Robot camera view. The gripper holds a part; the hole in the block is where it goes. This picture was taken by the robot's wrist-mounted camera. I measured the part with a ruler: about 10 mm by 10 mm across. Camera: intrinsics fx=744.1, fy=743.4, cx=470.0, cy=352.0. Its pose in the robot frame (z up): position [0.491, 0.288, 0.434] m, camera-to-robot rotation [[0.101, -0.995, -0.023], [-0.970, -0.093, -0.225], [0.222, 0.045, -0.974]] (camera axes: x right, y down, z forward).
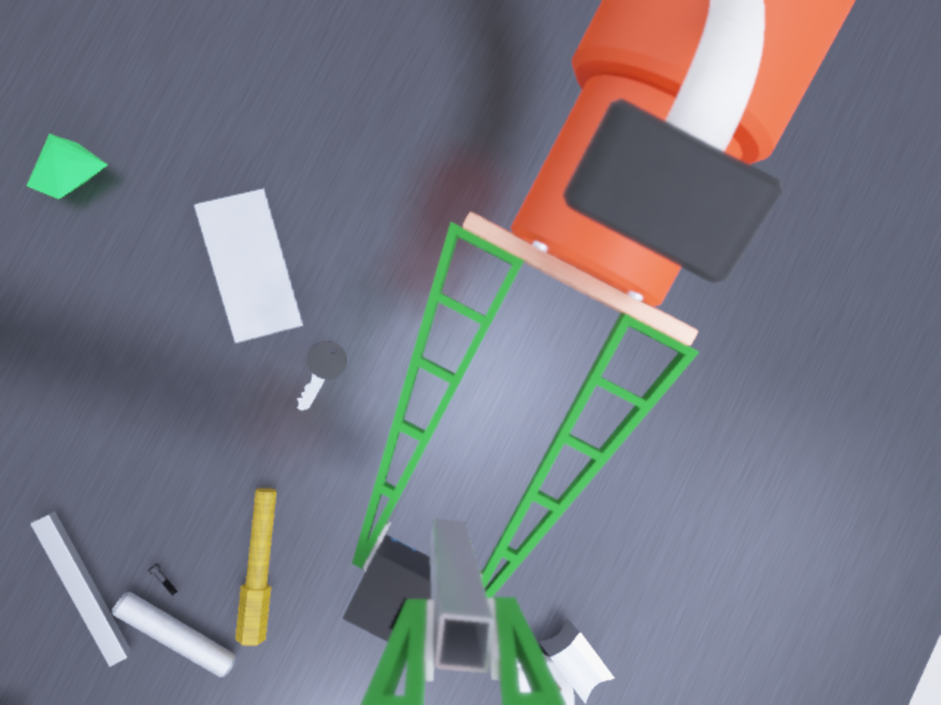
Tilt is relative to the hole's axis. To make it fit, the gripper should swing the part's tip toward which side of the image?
Right
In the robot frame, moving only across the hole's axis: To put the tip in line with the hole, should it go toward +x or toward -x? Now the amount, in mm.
-x, 34.3 mm
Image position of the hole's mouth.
[411, 620]
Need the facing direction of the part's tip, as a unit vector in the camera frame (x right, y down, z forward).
[-0.07, 0.02, 1.00]
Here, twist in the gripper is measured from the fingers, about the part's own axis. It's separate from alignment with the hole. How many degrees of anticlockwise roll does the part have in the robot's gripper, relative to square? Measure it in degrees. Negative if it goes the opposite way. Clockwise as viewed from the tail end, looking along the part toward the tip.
-8
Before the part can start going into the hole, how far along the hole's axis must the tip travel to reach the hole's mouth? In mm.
27.5 mm
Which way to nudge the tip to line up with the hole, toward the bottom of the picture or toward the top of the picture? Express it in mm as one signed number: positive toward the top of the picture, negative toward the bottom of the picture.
-33.3
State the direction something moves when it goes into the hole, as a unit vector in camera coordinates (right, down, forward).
[-0.02, 0.05, 1.00]
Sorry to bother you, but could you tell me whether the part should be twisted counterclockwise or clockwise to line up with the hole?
Clockwise
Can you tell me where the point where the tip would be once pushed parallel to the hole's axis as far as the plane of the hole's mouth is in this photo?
[448, 520]
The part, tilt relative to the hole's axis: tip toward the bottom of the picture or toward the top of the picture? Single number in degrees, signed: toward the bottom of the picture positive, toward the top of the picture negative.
-1
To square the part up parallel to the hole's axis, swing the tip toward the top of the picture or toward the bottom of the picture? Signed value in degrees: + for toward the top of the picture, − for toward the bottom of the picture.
-1
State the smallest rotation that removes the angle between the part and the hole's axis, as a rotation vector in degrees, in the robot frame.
[-3, 1, 0]
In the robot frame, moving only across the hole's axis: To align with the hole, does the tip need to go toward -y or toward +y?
+y
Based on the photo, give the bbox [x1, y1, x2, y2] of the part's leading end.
[429, 518, 466, 554]
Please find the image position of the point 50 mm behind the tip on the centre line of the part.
[455, 584]
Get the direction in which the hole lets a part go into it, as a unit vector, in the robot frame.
[-0.07, -0.21, -0.97]
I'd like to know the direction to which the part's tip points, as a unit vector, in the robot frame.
[-0.05, -0.16, -0.99]
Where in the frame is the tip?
[447, 536]
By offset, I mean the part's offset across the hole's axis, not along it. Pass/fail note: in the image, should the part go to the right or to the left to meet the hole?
To the left
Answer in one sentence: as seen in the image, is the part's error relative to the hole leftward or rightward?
Its error is rightward.
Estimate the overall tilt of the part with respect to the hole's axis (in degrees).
3°
